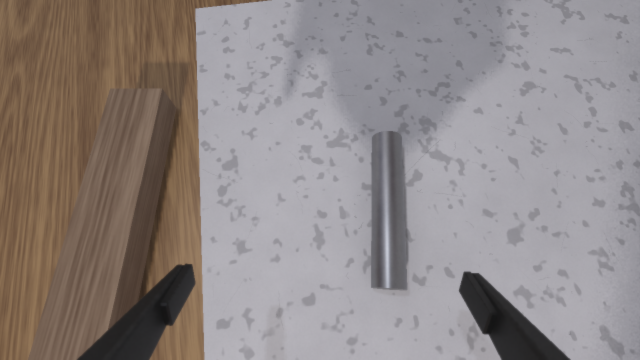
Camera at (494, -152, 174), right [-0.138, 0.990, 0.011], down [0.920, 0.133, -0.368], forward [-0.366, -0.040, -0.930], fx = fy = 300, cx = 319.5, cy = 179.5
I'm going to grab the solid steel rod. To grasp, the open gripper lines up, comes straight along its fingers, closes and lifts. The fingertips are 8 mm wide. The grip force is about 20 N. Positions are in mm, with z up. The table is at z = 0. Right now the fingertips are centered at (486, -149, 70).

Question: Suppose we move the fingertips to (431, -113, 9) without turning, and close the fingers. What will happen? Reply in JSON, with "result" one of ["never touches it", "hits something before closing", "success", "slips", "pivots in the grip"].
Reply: {"result": "success"}
